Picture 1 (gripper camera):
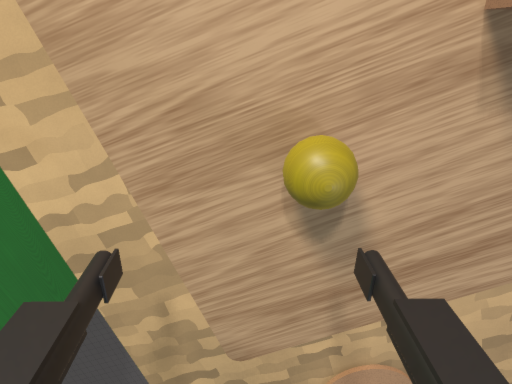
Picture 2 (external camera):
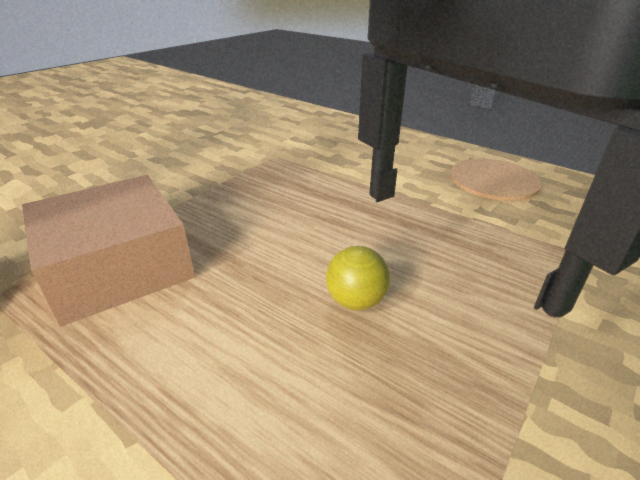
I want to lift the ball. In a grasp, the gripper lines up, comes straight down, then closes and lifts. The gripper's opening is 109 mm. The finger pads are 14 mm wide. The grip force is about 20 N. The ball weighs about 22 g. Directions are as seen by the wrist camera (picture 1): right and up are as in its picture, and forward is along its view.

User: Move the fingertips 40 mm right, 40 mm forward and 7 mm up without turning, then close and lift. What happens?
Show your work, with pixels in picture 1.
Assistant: Open fingertips: (218, 233) and (403, 233)
Their height above the table: 27 mm
Way in: clear.
Between the pads: nothing. They close 9 mm to the side of it.
Answer: The fingers miss it, and close on air.
